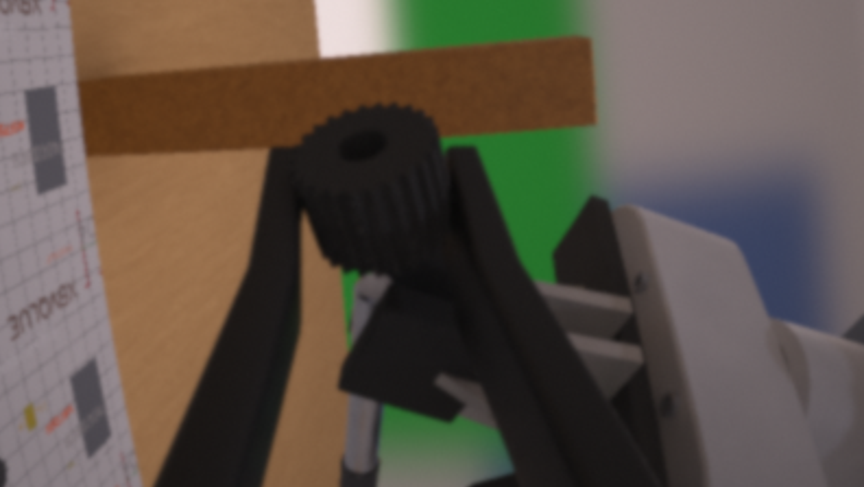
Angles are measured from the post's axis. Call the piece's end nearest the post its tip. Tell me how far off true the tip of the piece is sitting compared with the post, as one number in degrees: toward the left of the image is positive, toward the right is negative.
-15.9°

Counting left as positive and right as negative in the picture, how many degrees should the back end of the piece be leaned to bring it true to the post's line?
-15.9°

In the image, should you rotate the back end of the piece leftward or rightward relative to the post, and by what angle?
Rightward, 15.9°

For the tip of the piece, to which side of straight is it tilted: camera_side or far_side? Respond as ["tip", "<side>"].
["tip", "far_side"]

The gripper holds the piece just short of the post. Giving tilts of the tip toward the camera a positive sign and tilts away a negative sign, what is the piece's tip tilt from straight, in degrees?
-2.5°

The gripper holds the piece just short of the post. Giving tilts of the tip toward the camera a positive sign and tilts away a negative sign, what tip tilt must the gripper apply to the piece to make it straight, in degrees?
+2.5°

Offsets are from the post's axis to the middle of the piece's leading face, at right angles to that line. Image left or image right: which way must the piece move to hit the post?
Image left

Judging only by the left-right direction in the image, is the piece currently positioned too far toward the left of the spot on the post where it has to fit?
No

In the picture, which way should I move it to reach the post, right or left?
left
